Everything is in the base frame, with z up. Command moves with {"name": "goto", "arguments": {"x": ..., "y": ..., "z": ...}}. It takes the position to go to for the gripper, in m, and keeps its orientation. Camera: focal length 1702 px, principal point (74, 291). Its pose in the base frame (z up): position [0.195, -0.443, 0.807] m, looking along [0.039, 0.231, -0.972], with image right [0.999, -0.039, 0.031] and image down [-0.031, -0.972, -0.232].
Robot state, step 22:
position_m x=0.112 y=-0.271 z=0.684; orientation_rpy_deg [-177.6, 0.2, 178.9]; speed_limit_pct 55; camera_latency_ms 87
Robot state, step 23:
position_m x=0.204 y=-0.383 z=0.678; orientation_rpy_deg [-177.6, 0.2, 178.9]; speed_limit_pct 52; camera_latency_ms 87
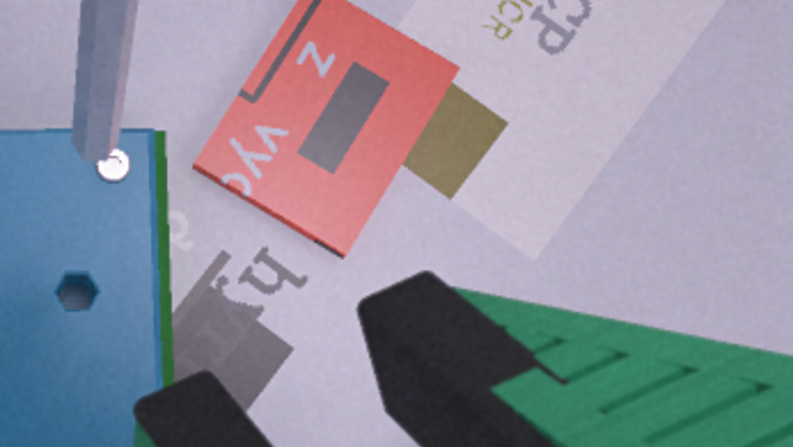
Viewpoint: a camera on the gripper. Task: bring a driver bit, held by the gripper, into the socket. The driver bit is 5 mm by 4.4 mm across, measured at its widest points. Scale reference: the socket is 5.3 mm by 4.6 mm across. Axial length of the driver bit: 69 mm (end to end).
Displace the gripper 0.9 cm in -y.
{"name": "goto", "arguments": {"x": 0.204, "y": -0.392, "z": 0.678}}
